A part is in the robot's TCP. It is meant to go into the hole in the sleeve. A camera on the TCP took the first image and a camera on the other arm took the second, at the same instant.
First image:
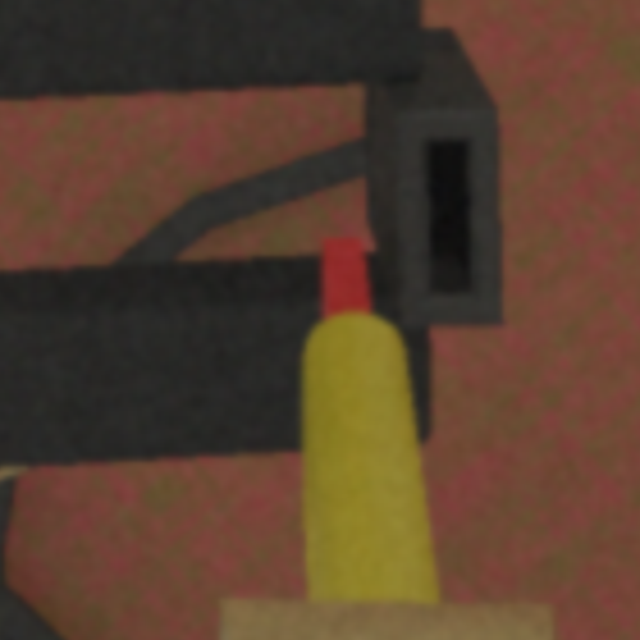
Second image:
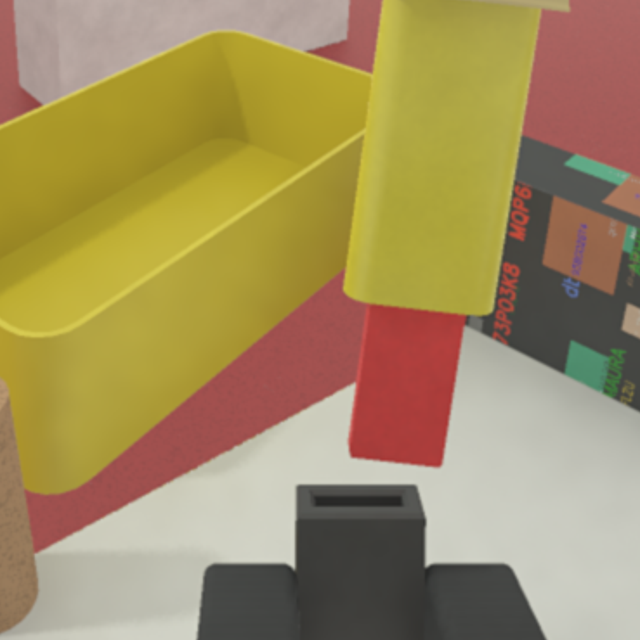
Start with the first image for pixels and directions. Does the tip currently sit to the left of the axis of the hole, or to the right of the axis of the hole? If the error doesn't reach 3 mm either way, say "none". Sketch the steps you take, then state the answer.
Tip at [342, 309], hole at [450, 220]
Gap along the axis ≈ 8.3 mm
Pushed straight in, it lands at [331, 265]
Its miss has a component of 127.4 px to the left
Scale that way ≈ 16.76 px/mm
Offset = 127.4 / 16.76 = 7.6 mm
Answer: left
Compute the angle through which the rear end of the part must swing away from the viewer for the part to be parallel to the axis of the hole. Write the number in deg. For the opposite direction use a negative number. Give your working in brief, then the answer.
Tip at [342, 309]
30 mm back along its center line: [368, 589]
If it were straight, that would be at [393, 513]
The difference has a component of 66.1 px away from the viewer
At about 22.15 px/mm, that's 66.1 / 22.15 = 3.0 mm
Its rear end leans asin(3.0 / 30) = 6° that way, so its tip points toward the viewer
Answer: -6
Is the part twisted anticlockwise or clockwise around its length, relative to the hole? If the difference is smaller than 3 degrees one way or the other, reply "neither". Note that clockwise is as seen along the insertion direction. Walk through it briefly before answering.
Across its tip, its midline runs from [323, 308] to [360, 309]
Matched to the hole, that would run from [323, 309] to [360, 309]
So it's rolled about 1° clockwise
Answer: neither
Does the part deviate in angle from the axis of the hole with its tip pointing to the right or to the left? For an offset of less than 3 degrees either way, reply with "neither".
right
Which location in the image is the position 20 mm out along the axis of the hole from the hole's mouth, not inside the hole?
[495, 327]
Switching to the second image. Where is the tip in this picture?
[394, 457]
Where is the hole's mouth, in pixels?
[359, 498]
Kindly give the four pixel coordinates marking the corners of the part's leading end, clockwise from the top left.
[349, 446], [436, 456], [439, 468], [350, 458]
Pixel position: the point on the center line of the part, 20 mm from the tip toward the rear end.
[423, 257]
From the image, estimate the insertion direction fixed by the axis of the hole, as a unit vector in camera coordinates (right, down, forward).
[0.00, 0.99, 0.12]
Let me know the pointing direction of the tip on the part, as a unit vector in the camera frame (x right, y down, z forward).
[-0.12, 0.98, 0.16]
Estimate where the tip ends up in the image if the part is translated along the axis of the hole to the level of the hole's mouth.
[392, 539]
